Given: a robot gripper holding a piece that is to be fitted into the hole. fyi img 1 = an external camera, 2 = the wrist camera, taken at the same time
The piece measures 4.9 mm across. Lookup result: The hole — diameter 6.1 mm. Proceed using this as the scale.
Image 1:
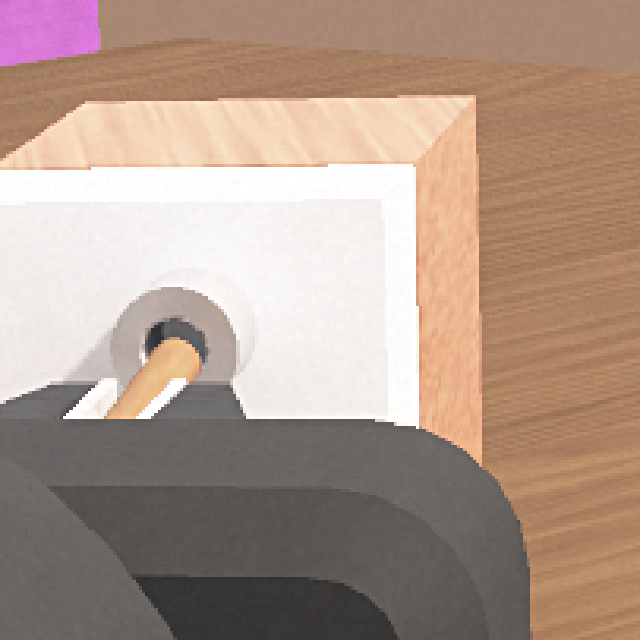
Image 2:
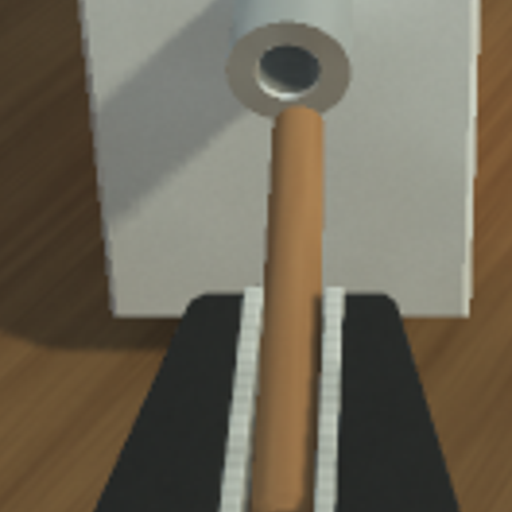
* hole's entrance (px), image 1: (174, 350)
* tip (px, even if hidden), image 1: (176, 362)
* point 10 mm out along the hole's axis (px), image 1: (155, 370)
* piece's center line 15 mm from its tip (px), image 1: (152, 396)
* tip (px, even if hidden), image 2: (298, 120)
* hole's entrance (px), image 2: (288, 72)
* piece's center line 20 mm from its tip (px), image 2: (292, 300)
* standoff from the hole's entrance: 6.8 mm
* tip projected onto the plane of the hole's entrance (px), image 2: (302, 71)
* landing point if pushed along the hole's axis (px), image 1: (188, 349)

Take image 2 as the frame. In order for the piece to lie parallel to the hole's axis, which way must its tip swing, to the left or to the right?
right

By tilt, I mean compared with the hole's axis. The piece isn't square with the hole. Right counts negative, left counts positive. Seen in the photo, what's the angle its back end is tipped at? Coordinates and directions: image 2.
-2.0°
